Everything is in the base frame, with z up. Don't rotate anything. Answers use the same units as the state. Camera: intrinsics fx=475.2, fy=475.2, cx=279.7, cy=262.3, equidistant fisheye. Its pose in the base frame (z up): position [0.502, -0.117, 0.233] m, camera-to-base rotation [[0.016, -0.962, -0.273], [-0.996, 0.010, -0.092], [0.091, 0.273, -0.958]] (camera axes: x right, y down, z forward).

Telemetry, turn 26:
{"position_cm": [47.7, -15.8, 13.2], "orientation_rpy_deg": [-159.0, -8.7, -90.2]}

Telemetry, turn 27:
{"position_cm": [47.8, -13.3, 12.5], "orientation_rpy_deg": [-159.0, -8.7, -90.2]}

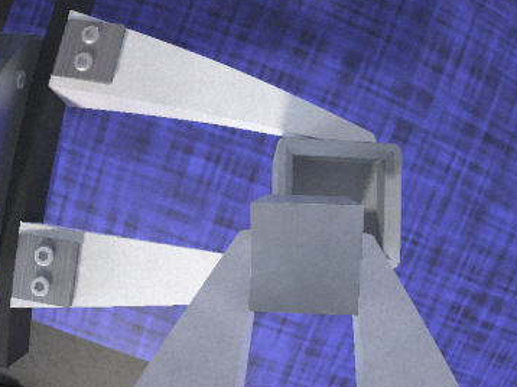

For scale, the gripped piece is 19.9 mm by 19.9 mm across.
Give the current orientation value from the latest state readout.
[-159.0, -8.7, -90.2]
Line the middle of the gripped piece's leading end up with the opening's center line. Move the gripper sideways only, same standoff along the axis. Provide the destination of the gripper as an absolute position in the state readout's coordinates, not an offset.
[48.6, -14.2, 12.4]
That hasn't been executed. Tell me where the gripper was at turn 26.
[47.7, -15.8, 13.2]
